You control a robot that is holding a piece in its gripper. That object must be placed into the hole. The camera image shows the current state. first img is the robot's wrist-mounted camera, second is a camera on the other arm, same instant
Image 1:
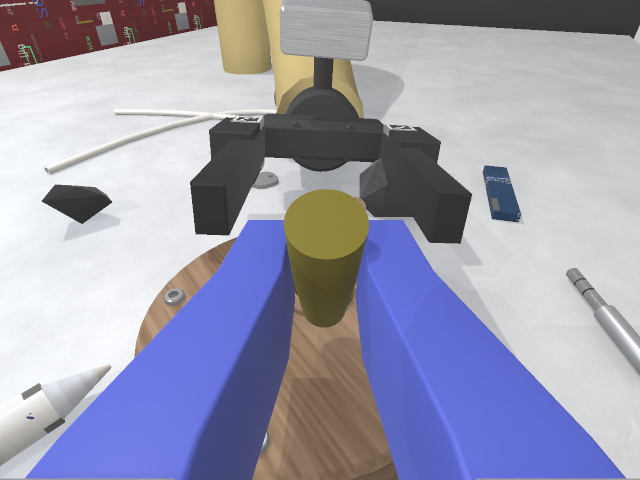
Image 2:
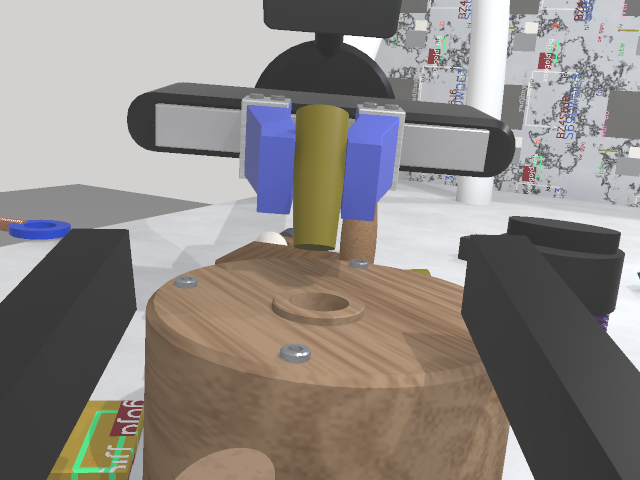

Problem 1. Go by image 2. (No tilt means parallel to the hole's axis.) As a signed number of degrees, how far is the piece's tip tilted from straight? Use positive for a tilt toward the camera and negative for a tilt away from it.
+21°

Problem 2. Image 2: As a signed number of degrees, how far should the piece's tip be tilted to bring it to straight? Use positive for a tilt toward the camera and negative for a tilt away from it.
-21°

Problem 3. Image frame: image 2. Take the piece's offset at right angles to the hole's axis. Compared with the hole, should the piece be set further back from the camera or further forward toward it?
Further forward

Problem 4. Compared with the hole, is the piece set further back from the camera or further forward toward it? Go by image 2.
Further back

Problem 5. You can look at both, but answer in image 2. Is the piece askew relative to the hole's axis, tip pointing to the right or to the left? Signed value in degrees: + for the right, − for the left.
1

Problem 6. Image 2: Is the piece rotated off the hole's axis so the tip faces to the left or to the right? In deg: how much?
1° right
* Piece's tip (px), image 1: [324, 306]
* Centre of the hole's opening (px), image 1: [317, 285]
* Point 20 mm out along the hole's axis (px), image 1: [316, 235]
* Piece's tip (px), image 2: [314, 247]
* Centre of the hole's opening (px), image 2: [318, 301]
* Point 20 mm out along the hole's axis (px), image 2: [324, 225]
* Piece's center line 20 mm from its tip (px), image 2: [318, 179]
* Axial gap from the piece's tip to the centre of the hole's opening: 10 mm
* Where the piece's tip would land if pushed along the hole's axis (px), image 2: [311, 280]
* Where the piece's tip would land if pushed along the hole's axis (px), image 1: [323, 330]

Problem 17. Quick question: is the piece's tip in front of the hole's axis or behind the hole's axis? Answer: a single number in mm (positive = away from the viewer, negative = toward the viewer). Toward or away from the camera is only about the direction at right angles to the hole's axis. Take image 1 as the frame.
-19

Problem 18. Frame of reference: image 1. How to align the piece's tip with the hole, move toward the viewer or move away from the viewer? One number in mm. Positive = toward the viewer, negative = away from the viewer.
-19
